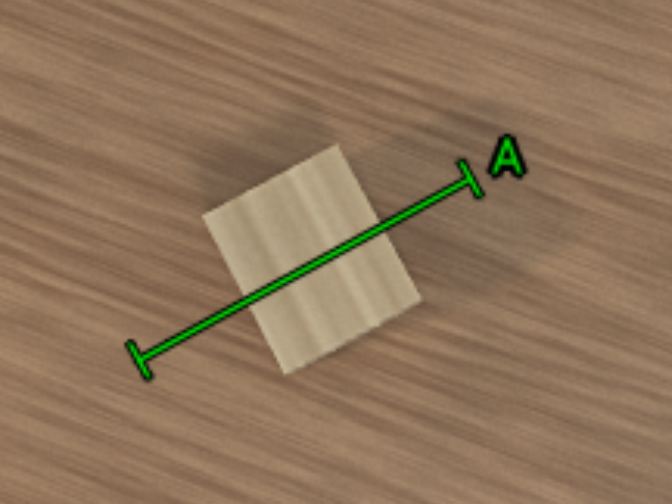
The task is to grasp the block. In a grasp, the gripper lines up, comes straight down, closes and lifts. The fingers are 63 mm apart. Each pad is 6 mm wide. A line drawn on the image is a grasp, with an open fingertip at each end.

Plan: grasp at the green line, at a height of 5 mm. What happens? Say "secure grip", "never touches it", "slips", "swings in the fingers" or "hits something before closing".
secure grip
